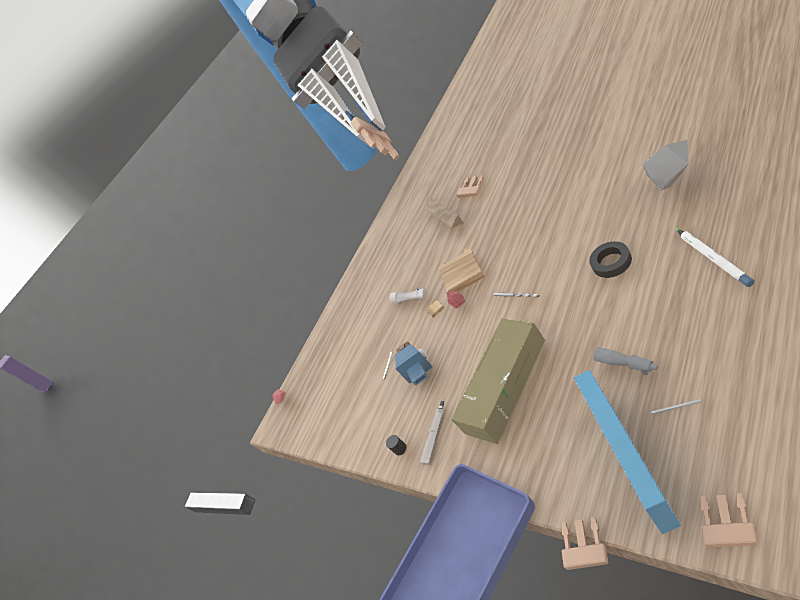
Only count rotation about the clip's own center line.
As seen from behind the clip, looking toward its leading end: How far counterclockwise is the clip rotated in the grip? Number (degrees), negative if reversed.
-10

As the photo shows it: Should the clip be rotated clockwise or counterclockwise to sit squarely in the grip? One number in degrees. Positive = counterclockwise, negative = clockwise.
-10

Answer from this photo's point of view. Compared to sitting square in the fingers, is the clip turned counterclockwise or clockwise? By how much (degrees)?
Counterclockwise, 10°

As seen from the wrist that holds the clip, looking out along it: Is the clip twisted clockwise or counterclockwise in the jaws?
Clockwise
